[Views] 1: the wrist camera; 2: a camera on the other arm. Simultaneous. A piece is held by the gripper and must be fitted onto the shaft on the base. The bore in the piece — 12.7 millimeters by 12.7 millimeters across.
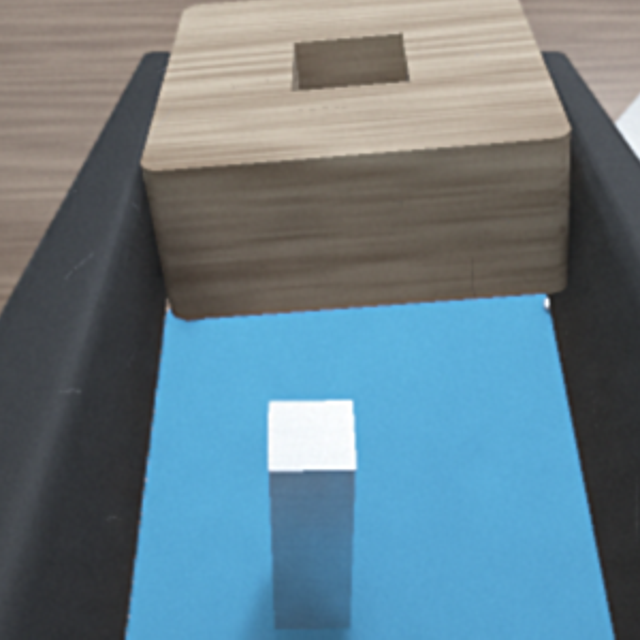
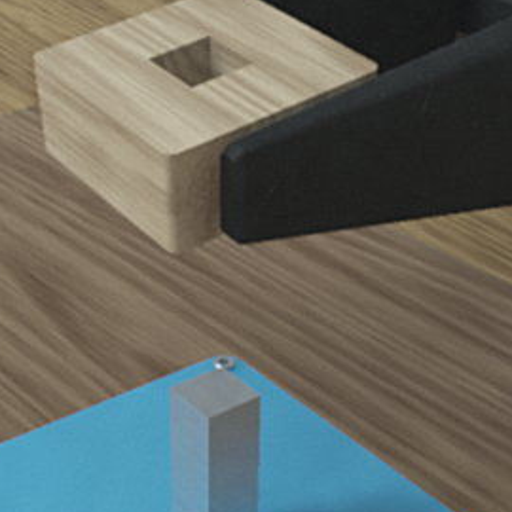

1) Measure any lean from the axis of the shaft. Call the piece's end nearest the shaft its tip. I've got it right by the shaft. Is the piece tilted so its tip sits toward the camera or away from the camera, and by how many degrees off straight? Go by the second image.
Tip away from the camera, 8°
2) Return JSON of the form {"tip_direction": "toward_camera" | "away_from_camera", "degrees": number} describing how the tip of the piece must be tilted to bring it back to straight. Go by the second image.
{"tip_direction": "toward_camera", "degrees": 8}
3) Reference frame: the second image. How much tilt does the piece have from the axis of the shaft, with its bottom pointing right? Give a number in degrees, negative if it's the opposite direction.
2
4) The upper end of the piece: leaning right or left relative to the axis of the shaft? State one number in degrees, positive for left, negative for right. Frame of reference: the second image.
2
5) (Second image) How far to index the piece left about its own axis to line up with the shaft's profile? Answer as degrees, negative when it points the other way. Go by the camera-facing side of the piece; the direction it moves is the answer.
-1
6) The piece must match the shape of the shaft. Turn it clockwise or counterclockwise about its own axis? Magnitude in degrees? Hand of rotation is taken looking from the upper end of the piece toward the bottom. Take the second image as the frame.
1 degree counterclockwise
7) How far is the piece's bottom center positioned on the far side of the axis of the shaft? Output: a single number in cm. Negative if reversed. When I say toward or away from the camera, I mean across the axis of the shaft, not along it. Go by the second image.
0.6
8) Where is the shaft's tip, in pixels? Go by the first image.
(311, 434)
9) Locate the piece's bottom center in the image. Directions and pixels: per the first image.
(361, 200)
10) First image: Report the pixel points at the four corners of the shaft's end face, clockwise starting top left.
(269, 402), (351, 401), (355, 469), (268, 470)
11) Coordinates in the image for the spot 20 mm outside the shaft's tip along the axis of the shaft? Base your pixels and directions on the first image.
(311, 336)
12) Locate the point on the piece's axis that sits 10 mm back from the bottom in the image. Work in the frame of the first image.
(355, 127)
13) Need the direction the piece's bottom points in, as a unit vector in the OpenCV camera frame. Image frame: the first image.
[0.10, 0.87, 0.48]
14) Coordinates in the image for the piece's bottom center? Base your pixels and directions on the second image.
(205, 156)
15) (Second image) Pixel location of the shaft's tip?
(215, 391)
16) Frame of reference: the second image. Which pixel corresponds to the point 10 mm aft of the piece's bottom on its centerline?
(202, 106)
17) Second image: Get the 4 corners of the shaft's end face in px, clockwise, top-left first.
(170, 387), (221, 366), (261, 395), (208, 418)
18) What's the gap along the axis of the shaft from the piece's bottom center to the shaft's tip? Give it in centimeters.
4.5 cm
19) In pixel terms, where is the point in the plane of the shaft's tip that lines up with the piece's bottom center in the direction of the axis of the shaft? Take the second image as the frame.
(205, 372)
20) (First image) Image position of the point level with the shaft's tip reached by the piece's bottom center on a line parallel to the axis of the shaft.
(354, 446)
